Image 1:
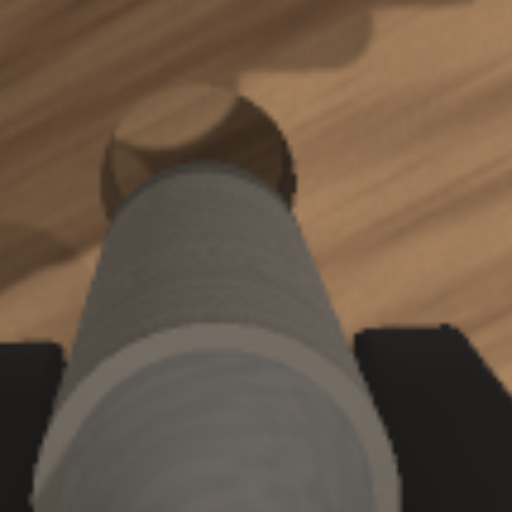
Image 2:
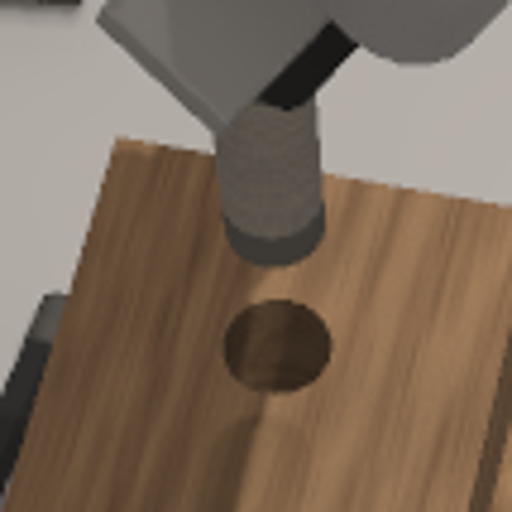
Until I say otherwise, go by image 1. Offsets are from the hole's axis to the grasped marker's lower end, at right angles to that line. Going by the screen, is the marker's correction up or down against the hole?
The correction is up on the screen.

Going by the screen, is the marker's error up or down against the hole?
The error is down on the screen.
